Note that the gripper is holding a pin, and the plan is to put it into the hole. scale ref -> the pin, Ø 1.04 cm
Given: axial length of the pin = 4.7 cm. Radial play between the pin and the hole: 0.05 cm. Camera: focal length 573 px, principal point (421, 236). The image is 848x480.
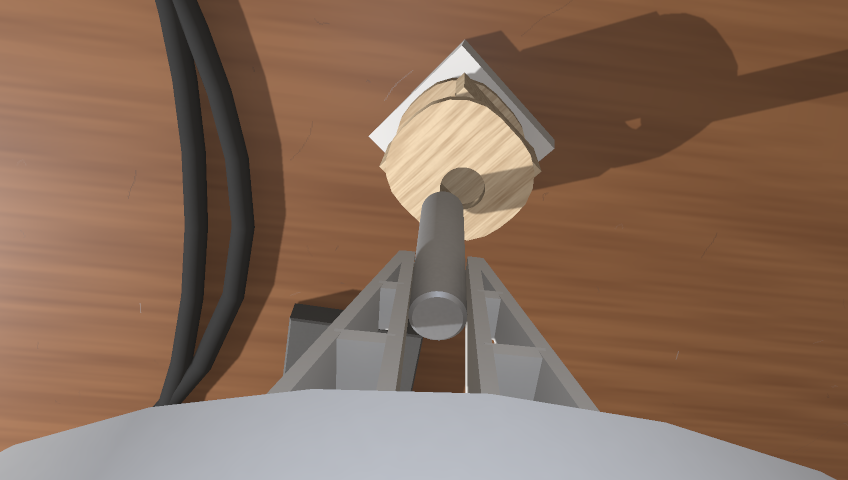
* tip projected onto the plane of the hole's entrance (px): (443, 201)

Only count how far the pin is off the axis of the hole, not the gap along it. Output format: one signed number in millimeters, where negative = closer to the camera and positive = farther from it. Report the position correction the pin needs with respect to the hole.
-3.8
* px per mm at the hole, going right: 3.9
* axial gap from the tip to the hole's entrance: 5.3 mm
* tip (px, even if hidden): (442, 209)
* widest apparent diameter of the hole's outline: 45 px
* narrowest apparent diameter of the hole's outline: 42 px
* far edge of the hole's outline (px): (461, 209)
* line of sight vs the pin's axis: 24°
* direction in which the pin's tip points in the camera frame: [0.05, -0.45, 0.89]
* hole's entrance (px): (462, 188)

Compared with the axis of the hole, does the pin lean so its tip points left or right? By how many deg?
left, 1°
